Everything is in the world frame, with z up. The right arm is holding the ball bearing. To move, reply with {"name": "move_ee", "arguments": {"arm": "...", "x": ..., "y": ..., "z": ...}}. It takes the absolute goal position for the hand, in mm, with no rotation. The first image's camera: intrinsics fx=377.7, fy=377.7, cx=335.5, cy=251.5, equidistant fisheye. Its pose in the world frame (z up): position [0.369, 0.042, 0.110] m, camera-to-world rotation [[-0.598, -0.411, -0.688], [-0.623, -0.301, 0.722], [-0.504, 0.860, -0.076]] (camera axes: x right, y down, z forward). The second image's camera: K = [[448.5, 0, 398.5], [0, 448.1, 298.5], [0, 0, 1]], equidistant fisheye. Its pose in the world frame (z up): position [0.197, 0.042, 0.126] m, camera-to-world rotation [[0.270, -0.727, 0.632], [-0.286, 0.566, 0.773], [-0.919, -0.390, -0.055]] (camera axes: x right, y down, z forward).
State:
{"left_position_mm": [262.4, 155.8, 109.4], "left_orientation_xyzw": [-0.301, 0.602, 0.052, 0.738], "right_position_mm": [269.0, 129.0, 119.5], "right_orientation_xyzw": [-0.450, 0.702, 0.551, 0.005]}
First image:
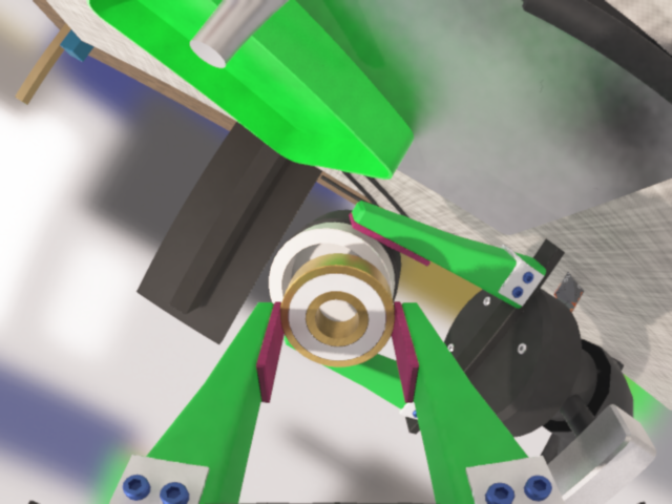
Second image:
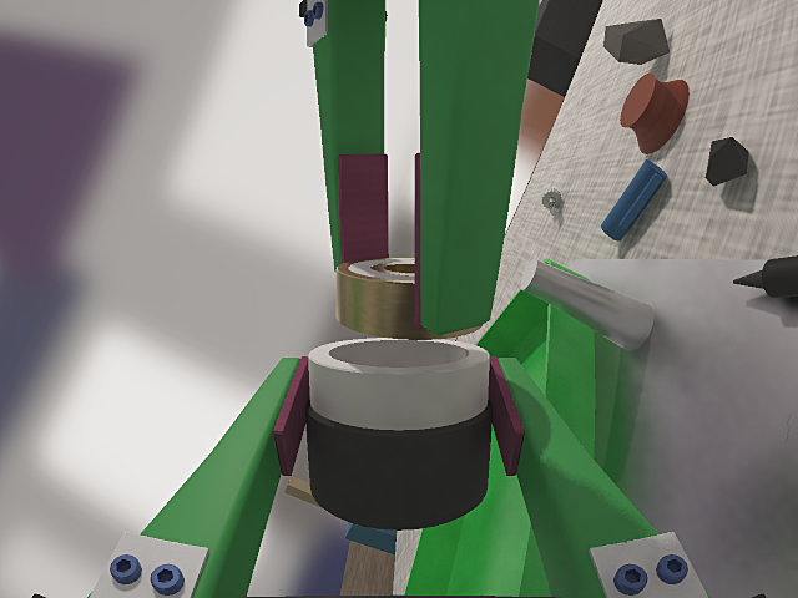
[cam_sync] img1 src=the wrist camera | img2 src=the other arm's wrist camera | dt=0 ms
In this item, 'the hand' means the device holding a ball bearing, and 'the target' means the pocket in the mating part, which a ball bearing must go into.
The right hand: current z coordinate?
119.5 mm

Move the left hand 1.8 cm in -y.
{"name": "move_ee", "arguments": {"arm": "left", "x": 262.4, "y": 137.8, "z": 109.4}}
